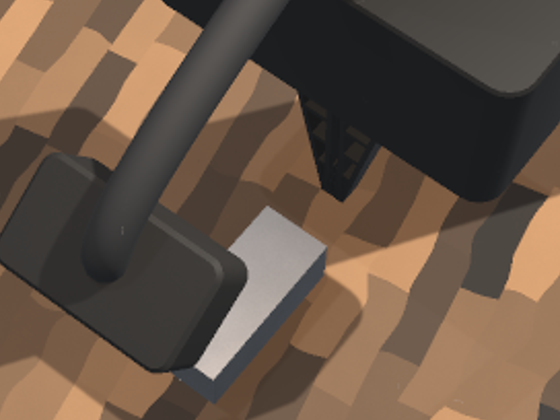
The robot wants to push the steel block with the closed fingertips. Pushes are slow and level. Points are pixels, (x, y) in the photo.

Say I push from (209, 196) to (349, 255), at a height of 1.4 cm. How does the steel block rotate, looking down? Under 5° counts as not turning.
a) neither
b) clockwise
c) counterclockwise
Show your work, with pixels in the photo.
In the photo, it goes mostly right.
The center of mass is at (240, 304).
The push's line passes above the center of mass.
Pushing right, above the center of mass, turns it clockwise.
Answer: b
